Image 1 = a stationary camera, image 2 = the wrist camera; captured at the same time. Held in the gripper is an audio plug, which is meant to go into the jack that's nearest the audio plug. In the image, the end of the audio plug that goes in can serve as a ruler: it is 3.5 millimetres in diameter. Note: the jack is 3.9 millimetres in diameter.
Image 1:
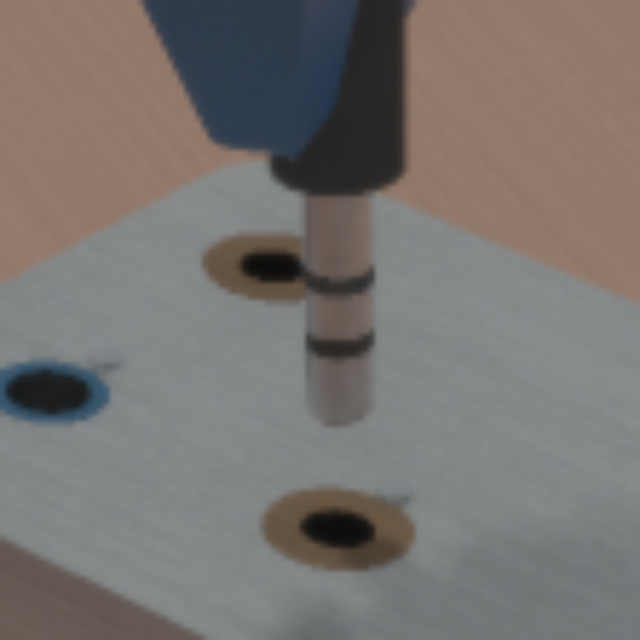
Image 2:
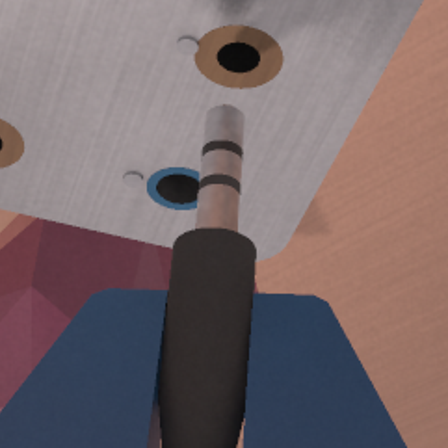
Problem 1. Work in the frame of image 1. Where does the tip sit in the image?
(340, 416)

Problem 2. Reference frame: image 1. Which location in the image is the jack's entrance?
(338, 529)

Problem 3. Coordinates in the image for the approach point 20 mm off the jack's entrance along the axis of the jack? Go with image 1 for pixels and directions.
(372, 185)

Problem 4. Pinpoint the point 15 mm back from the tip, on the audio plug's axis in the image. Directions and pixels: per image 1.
(337, 148)

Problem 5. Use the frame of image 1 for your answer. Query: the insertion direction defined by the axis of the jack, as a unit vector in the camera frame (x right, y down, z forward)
[-0.05, 0.80, 0.60]

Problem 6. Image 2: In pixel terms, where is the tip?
(225, 112)

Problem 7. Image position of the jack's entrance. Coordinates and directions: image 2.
(238, 57)

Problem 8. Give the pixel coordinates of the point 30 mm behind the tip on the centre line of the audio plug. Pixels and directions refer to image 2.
(200, 433)

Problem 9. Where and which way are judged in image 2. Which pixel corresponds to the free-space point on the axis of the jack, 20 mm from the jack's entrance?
(224, 232)

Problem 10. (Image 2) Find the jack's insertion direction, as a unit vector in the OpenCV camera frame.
[0.02, -0.72, 0.69]

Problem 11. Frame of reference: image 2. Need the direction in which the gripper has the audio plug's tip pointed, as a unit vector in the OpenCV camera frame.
[0.03, -0.79, 0.62]

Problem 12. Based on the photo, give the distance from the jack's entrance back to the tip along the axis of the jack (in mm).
6 mm

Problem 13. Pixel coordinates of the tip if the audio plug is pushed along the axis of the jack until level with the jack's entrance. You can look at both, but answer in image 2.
(230, 62)

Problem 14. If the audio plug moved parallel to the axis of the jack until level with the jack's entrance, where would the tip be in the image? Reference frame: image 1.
(330, 519)

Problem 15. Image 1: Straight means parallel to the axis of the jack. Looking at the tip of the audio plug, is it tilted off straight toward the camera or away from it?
Toward

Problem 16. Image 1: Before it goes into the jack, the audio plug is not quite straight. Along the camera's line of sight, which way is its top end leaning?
Away from the camera

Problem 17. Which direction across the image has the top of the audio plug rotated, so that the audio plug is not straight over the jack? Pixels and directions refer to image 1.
Left

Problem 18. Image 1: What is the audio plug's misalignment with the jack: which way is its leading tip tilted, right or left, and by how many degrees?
Right, 5 degrees

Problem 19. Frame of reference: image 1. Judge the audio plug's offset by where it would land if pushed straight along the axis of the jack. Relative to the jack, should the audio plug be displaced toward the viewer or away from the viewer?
Toward the viewer

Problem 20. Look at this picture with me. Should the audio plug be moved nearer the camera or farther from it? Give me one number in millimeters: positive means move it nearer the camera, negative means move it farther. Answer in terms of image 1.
+1 mm

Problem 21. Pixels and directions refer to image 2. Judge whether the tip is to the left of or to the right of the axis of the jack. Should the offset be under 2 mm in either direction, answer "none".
none

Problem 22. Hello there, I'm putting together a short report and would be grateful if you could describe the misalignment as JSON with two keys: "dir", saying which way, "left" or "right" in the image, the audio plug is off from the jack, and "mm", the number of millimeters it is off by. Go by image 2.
{"dir": "left", "mm": 1}
